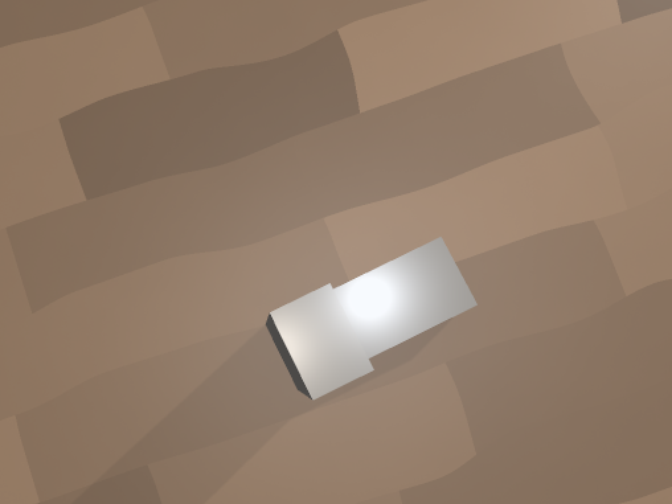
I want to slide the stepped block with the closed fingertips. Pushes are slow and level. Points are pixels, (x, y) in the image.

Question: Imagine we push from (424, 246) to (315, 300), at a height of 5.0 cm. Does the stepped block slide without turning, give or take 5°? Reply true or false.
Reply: false

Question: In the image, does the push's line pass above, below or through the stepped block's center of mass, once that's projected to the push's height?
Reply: Above it

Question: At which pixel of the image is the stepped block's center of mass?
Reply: (346, 326)

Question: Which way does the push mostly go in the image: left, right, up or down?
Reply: left
